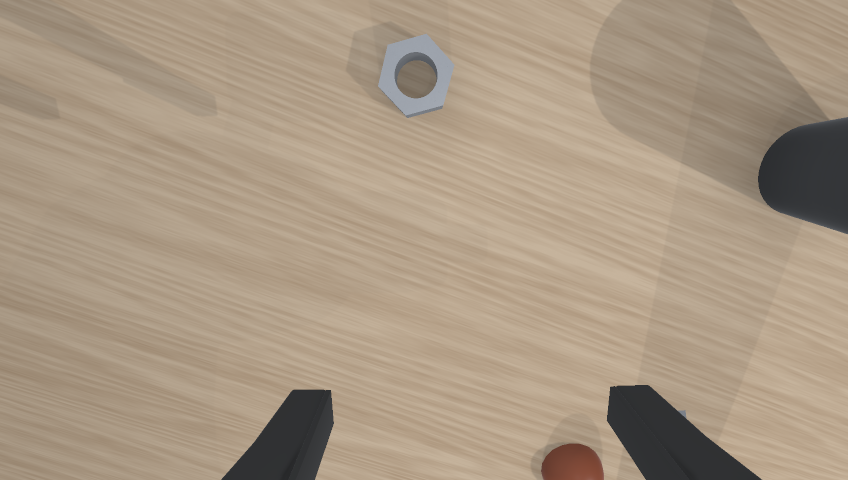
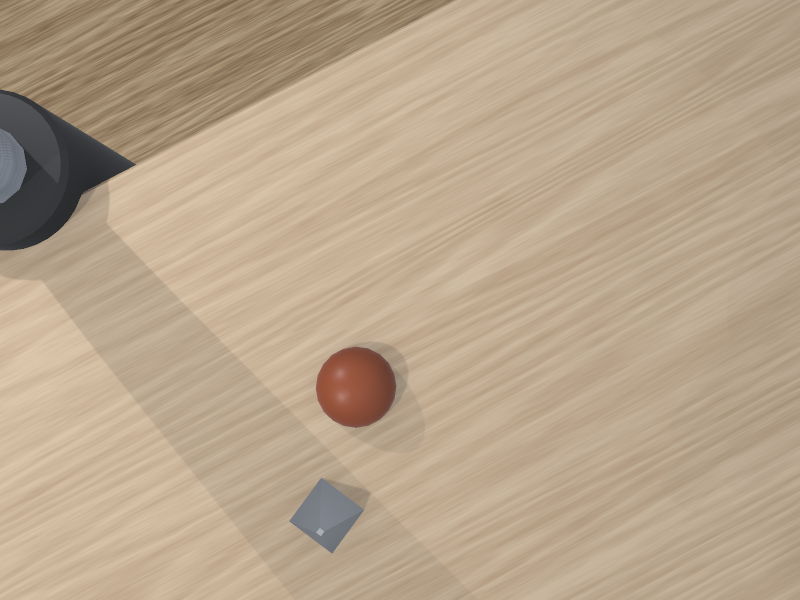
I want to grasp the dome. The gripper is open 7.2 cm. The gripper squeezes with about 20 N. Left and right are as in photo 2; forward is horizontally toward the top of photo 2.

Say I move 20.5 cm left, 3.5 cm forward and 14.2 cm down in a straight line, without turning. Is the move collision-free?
Yes
